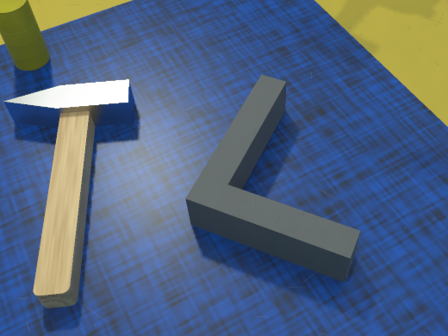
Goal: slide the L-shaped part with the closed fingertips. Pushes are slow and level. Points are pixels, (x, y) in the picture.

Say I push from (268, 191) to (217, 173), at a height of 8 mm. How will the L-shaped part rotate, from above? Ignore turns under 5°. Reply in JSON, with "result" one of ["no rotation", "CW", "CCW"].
{"result": "no rotation"}
